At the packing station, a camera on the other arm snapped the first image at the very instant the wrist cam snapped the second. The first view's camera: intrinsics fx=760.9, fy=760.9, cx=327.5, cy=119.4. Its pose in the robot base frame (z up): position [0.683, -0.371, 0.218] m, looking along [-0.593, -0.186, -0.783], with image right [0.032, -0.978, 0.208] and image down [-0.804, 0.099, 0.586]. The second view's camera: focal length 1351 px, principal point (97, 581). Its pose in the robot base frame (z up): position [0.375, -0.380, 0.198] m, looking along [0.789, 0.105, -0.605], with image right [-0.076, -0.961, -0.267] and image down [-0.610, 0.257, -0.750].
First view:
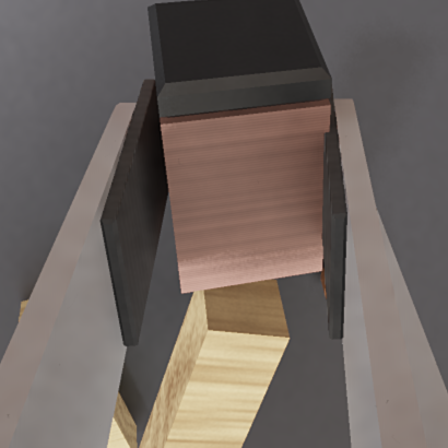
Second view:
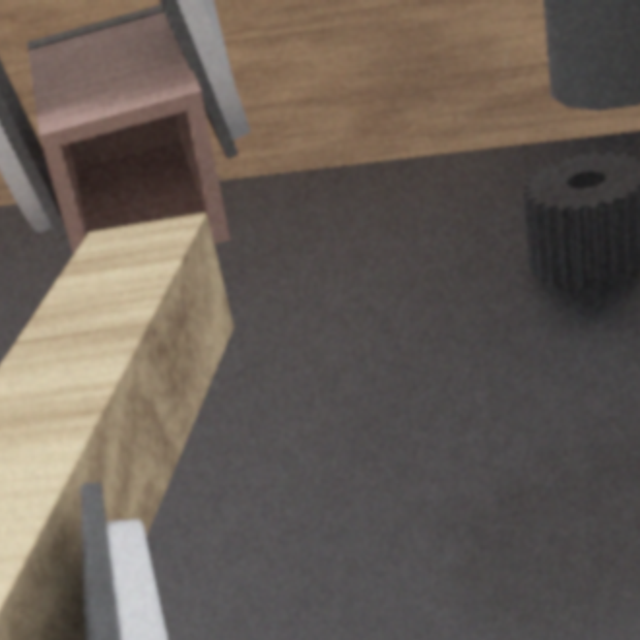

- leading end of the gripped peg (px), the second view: (161, 280)
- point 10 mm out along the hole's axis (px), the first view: (244, 265)
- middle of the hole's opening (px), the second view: (137, 189)
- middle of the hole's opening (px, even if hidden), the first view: (242, 230)
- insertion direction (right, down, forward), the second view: [-0.09, -0.64, 0.77]
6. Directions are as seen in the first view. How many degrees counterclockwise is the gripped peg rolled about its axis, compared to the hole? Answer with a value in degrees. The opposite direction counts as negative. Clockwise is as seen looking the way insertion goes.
3
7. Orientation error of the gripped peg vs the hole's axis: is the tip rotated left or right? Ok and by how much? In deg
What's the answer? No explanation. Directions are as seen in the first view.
19 deg right
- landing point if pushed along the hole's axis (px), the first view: (240, 220)
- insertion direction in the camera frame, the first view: [0.04, -0.78, -0.62]
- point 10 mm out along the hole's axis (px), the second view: (145, 216)
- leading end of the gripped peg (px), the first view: (244, 303)
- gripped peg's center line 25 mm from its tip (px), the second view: (117, 363)
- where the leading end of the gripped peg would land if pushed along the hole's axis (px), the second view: (142, 205)
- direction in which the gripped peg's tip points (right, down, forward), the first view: [0.34, -0.84, -0.43]
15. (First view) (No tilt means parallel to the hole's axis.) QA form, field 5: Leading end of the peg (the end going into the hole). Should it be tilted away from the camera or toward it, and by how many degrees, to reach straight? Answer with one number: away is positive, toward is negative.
-9°
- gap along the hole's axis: 25.4 mm
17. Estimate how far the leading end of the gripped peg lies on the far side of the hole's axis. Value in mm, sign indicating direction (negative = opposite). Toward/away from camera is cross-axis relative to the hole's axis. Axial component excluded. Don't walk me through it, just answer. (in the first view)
2.8
